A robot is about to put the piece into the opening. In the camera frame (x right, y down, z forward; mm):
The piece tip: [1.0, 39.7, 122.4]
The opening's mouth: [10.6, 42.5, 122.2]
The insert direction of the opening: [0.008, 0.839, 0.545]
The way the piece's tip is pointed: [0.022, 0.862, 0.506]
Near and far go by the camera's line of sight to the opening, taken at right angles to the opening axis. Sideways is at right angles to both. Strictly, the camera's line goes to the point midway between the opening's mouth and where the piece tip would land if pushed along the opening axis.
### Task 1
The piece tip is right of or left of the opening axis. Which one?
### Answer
Left
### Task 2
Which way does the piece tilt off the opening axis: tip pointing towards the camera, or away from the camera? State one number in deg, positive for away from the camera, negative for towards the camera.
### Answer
-3
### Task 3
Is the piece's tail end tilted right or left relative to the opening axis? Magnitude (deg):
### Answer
Left, 1 degree
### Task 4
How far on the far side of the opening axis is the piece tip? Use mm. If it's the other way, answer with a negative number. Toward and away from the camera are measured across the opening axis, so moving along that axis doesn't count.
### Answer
1
